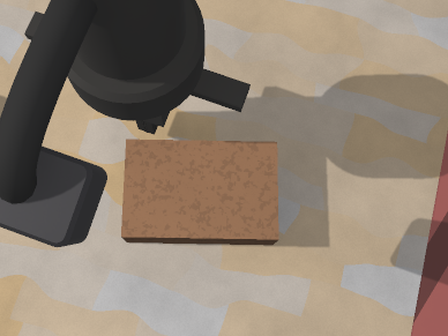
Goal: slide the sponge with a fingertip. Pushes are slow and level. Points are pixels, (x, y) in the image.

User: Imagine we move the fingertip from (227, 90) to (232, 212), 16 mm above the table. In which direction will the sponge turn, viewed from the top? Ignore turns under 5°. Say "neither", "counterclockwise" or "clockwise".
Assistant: clockwise
